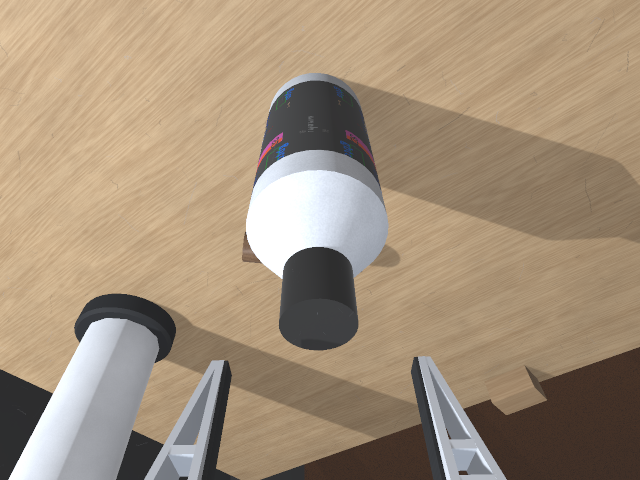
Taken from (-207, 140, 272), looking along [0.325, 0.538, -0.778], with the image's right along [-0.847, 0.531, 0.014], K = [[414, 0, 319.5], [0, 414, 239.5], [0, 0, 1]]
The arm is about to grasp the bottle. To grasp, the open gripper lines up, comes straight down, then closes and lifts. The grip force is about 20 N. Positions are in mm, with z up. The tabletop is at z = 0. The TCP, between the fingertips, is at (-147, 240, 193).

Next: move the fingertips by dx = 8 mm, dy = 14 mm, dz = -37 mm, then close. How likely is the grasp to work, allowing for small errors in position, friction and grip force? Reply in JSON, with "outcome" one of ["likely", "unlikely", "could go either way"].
{"outcome": "unlikely"}

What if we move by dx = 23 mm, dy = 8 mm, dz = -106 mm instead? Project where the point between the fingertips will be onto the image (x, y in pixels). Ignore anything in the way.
(291, 220)

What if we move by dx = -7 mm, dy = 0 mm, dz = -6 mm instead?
(339, 342)
